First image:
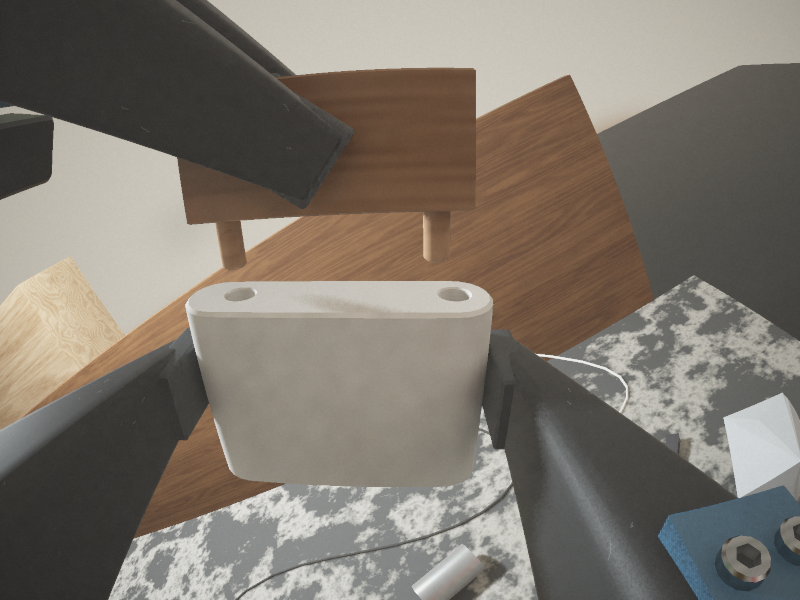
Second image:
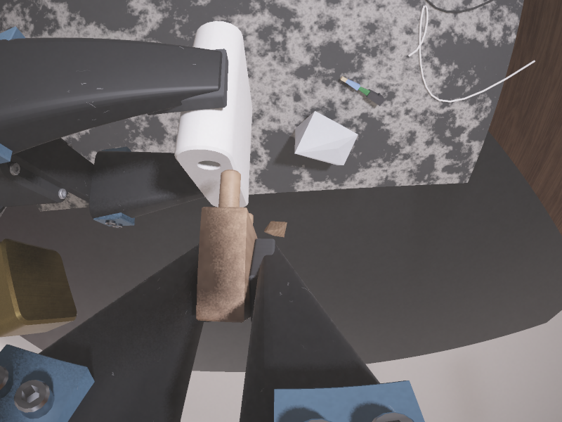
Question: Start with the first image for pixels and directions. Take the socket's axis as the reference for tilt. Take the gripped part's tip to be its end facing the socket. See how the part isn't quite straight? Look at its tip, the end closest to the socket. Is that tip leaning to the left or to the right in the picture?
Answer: Right
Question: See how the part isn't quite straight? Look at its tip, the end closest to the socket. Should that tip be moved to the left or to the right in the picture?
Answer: Left
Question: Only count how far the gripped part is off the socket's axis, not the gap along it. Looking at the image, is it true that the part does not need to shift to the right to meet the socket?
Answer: No
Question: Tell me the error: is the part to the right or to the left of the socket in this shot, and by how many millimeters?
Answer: To the left, 2.1 millimeters
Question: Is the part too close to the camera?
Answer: No.
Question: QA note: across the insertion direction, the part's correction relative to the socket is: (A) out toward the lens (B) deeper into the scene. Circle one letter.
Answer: A
